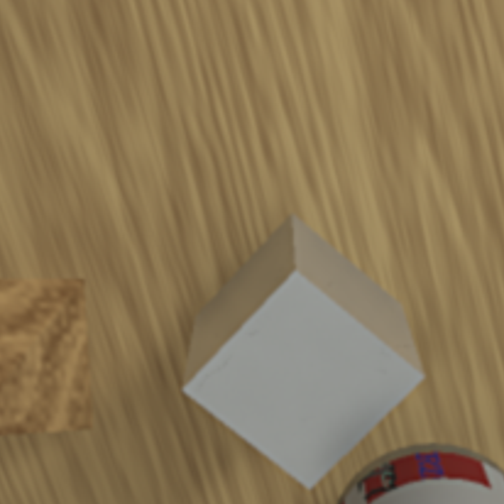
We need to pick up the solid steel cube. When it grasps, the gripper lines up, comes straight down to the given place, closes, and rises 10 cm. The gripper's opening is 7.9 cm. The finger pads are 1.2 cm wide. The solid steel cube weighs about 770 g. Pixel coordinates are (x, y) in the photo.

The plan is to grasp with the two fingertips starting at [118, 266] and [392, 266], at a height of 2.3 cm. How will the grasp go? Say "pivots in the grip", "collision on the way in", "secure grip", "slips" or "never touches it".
slips
